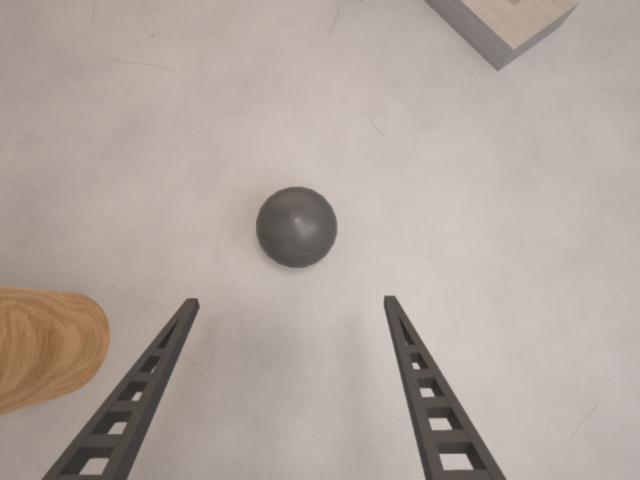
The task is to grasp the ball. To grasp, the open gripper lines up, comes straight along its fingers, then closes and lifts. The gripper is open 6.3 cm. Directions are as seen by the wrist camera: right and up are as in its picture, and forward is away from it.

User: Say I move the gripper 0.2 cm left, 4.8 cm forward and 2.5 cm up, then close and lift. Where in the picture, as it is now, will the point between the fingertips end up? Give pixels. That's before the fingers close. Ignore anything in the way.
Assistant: (295, 231)

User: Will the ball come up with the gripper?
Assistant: Yes.

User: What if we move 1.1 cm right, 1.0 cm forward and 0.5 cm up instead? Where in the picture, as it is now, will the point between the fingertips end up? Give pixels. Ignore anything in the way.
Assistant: (322, 282)

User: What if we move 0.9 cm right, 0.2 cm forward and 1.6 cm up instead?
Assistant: (318, 254)
